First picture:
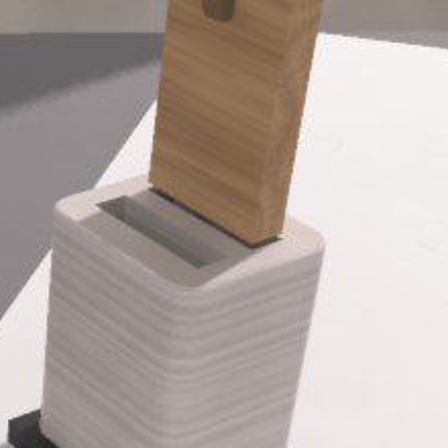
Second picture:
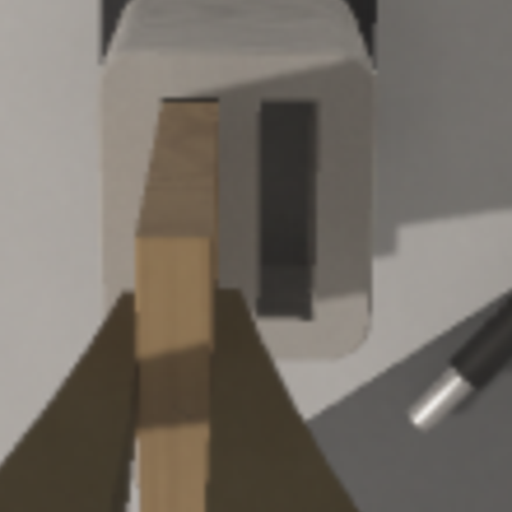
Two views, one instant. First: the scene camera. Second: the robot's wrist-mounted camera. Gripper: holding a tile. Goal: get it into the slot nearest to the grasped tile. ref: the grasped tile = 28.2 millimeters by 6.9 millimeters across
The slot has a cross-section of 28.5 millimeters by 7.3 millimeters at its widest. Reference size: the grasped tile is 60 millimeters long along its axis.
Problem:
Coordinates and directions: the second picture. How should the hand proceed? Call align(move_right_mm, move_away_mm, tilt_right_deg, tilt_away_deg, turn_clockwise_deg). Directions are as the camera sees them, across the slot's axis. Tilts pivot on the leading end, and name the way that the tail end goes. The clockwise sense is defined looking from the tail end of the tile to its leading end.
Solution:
align(0.0, -0.2, 0, 1, 0)
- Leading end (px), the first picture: [212, 208]
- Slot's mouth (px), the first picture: [212, 213]
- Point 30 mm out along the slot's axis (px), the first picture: [235, 51]
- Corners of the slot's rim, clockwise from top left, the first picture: [146, 188], [176, 179], [283, 239], [251, 250]
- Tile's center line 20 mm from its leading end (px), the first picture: [227, 103]
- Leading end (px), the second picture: [190, 214]
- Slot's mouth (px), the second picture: [190, 211]
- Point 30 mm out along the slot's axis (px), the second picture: [182, 285]
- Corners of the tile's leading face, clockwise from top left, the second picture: [161, 102], [218, 102], [217, 322], [163, 321]
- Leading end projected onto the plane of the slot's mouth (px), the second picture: [190, 212]
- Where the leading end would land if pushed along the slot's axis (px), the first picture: [211, 212]
